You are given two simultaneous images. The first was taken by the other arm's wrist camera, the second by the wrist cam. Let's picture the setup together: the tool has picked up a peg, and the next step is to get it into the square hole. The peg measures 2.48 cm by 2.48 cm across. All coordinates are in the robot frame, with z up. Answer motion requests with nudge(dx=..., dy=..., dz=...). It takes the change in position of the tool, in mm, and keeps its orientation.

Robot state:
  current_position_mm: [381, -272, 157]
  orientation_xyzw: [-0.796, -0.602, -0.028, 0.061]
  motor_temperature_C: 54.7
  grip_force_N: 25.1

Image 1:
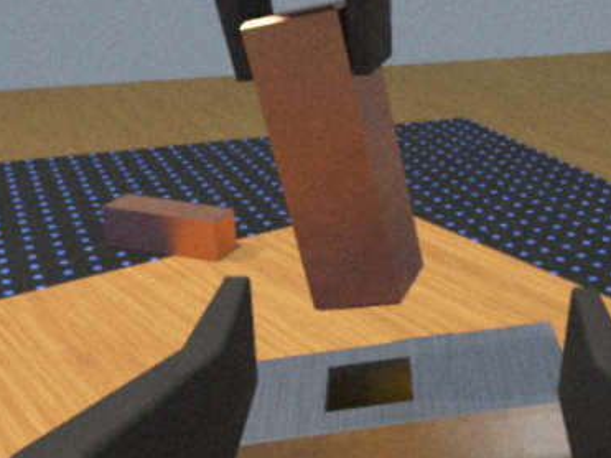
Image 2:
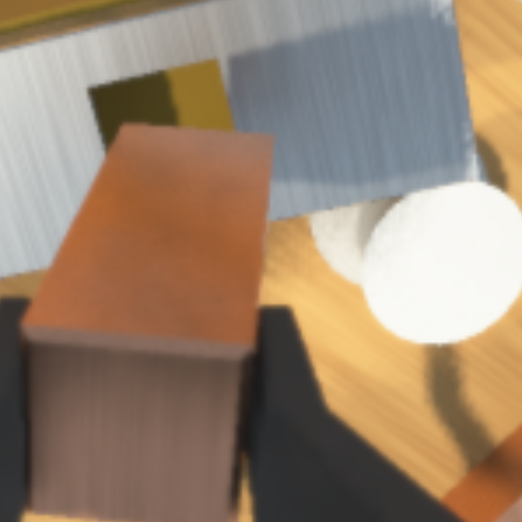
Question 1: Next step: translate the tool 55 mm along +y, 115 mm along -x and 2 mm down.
nudge(dx=-115, dy=55, dz=-2)
